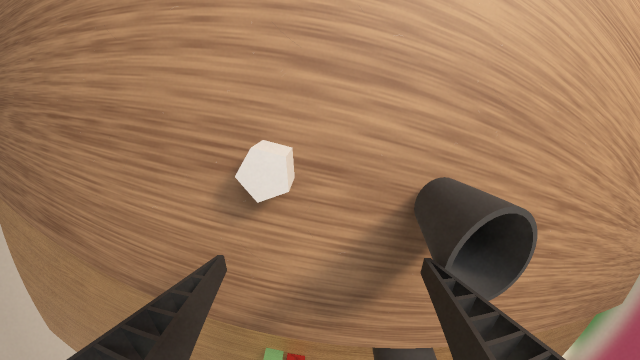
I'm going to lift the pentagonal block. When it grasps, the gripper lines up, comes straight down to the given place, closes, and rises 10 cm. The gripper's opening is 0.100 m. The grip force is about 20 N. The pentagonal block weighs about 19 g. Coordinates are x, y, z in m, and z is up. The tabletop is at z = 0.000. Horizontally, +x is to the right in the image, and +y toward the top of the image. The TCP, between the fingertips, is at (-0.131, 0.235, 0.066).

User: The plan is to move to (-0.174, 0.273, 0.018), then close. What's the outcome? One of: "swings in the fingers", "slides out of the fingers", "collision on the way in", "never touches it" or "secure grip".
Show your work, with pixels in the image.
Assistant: Open fingertips: (185, 166) and (335, 167)
Their height above the table: 0.018 m
Way in: clear.
The fingers overlap it by 0.011 m from their tips.
Width at the pads: 0.031 m
Once gripped, the pads press on it head-on.
Weight: about 19 g
Center of mass: (268, 169), 0.003 m horizontally from the middle of where it's gripped
The pads can hold that.
Answer: secure grip
